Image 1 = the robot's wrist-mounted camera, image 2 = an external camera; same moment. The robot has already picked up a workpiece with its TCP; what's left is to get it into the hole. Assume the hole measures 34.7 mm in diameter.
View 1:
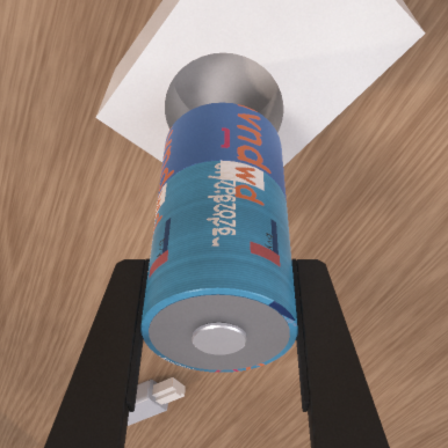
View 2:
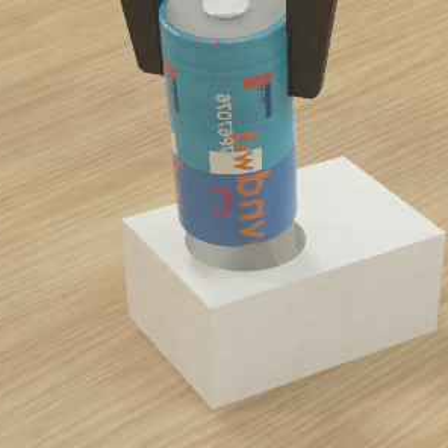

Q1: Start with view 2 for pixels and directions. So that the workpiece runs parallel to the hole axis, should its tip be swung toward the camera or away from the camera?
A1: toward
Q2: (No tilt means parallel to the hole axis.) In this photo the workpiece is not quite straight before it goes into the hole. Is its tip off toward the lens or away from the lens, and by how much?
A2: Away from the lens, 6°
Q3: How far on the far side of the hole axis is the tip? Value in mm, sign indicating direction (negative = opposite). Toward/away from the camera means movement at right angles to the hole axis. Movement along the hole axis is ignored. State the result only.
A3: -5.6
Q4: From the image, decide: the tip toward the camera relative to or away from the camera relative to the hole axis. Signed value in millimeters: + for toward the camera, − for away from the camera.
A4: 5.6
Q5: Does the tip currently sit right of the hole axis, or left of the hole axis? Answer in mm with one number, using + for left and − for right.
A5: 2.2
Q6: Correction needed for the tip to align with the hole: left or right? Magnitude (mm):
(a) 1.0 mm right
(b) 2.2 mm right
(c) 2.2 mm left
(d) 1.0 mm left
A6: b
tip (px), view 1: [223, 152]
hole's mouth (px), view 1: [224, 112]
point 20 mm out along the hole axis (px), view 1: [222, 148]
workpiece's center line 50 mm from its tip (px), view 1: [220, 294]
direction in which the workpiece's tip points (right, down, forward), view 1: [0.00, -0.78, 0.63]
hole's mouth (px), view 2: [245, 238]
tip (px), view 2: [237, 211]
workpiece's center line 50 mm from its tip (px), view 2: [228, 48]
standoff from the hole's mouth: 12.2 mm
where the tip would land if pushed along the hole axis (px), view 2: [237, 249]
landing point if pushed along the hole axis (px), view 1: [224, 130]
